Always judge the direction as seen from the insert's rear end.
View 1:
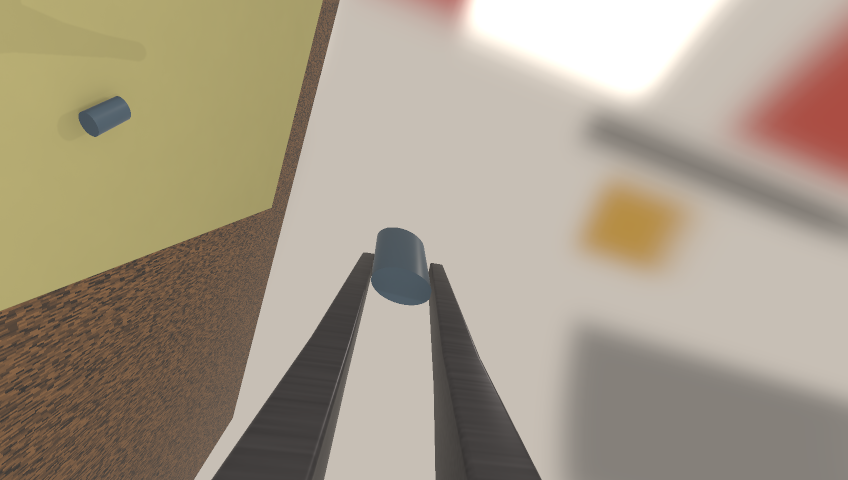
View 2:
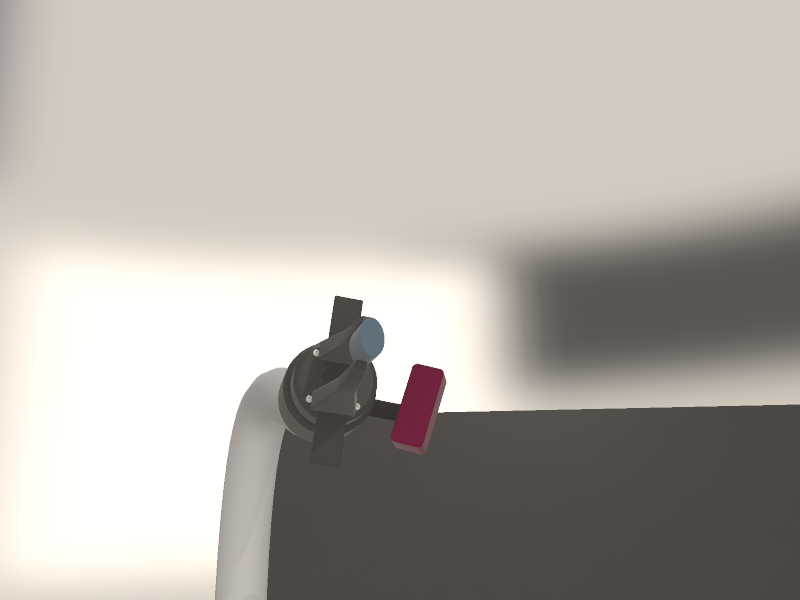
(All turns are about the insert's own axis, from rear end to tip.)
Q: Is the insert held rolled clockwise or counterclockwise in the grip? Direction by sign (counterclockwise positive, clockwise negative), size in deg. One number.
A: -15
